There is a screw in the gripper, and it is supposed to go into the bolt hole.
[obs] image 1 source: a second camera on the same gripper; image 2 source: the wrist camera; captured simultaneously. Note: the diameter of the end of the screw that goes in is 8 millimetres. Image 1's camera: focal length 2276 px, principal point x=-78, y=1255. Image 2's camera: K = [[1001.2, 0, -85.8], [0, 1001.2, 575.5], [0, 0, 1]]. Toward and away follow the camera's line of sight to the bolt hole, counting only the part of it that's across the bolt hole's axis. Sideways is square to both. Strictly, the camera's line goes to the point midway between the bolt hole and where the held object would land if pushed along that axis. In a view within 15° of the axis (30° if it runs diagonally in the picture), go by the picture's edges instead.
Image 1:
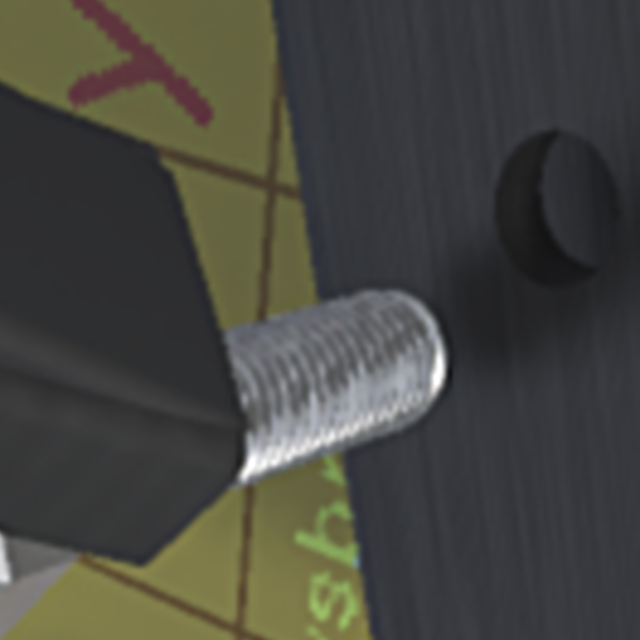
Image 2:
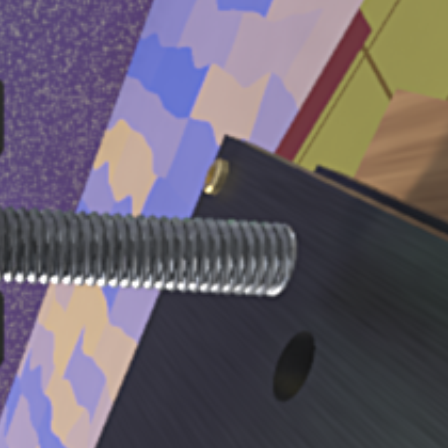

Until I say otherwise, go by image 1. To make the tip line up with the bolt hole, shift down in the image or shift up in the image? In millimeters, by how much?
Up, 3.8 mm
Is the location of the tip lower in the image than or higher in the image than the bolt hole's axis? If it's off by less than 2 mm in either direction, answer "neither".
Lower
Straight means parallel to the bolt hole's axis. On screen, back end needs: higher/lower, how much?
Lower, 3.5°
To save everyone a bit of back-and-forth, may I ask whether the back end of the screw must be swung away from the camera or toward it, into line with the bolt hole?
Away
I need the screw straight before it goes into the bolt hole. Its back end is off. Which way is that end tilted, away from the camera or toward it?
Toward the camera.
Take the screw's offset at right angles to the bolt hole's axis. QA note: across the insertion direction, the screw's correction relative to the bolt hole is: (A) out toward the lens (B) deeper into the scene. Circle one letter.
A
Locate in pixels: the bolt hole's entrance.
x=555, y=210
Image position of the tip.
x=386, y=359
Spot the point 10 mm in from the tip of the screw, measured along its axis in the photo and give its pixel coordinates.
x=297, y=387
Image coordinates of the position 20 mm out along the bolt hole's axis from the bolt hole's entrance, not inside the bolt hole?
x=315, y=311
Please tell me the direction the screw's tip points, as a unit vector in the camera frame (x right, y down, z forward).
[0.63, -0.41, 0.66]
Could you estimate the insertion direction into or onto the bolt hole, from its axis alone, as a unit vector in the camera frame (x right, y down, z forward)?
[0.74, -0.47, 0.47]
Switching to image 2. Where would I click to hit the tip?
x=279, y=259
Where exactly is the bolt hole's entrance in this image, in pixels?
x=293, y=366
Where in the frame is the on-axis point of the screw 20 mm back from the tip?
x=112, y=250
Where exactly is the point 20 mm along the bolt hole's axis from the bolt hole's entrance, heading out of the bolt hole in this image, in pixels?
x=131, y=319
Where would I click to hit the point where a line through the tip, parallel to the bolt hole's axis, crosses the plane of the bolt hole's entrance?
x=313, y=270
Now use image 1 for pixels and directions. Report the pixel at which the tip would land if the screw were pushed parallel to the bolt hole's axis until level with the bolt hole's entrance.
x=433, y=338
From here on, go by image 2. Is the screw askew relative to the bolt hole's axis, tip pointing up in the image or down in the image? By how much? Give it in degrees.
Up, 12.1°
